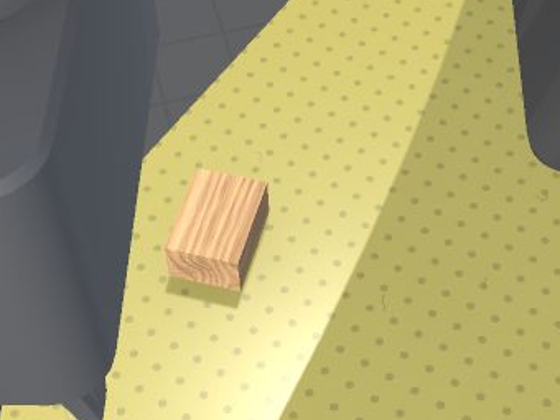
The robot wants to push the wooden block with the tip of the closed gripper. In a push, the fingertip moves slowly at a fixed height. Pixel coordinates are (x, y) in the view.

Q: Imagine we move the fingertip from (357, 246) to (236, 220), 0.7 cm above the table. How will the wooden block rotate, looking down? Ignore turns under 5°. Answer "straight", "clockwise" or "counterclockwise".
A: counterclockwise
